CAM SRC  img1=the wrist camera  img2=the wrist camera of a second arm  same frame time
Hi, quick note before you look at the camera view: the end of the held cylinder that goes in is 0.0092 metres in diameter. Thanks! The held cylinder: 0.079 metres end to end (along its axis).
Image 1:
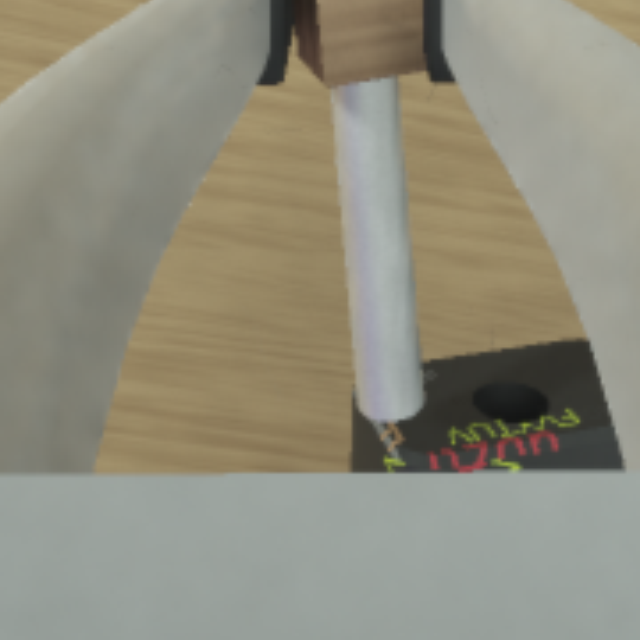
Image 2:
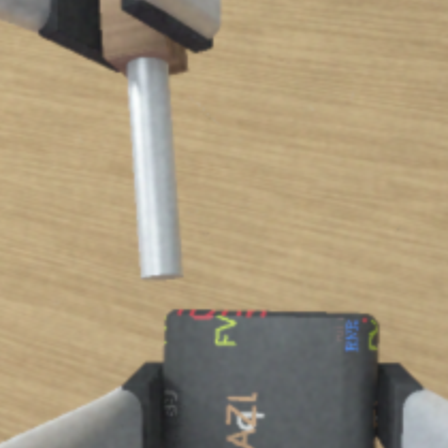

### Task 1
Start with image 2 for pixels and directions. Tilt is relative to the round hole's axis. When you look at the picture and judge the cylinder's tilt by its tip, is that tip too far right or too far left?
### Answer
The tip is too far right.
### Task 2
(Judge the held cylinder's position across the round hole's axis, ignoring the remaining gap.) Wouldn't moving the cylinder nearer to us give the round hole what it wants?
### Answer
No
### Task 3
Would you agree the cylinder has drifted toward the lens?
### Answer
Yes
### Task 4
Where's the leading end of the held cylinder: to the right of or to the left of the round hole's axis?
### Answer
Left
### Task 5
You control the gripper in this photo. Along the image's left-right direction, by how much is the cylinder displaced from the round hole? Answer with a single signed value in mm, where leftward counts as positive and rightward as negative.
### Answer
+22.6 mm
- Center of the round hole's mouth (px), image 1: (510, 401)
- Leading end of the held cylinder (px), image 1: (391, 401)
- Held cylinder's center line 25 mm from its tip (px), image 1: (376, 226)
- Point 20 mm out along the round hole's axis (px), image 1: (514, 269)
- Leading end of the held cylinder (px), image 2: (162, 277)
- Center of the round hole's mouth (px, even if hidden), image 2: (264, 314)
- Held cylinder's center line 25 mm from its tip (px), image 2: (154, 164)
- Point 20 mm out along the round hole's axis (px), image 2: (267, 224)
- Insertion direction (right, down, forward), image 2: [-0.03, 1.00, -0.06]
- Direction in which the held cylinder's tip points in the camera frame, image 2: [0.08, 0.99, -0.07]
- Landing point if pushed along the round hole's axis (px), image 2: (161, 309)
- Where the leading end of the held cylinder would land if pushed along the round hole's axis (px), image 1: (389, 451)
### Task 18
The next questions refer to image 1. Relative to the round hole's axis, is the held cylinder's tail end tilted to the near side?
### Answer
Yes
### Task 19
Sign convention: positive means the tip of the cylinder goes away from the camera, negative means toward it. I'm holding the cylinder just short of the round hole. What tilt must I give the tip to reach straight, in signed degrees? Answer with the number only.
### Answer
-3
